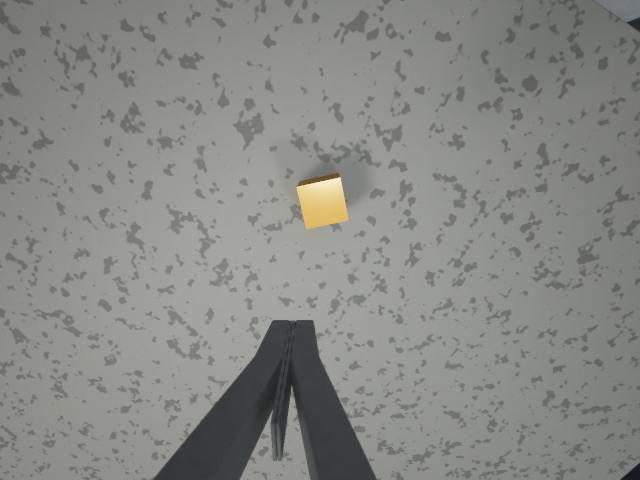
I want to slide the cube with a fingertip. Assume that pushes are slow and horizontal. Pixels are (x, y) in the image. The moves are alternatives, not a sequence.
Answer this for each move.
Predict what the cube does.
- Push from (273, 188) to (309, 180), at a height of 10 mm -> It slides, and turns clockwise by about 35° (seen from above).
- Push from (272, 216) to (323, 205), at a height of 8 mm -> It slides, and turns counterclockwise by about 30° (seen from above).
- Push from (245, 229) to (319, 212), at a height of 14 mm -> It slides, and turns counterclockwise by about 30° (seen from above).
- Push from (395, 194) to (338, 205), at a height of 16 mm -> It slides, and turns clockwise by about 15° (seen from above).
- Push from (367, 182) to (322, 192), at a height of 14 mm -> It slides, and turns counterclockwise by about 20° (seen from above).
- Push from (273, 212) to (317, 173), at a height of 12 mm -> It slides, and turns clockwise by about 50° (seen from above).
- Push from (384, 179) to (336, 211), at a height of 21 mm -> It slides, and turns clockwise by about 25° (seen from above).
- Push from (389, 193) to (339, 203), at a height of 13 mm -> It slides, and turns clockwise by about 15° (seen from above).
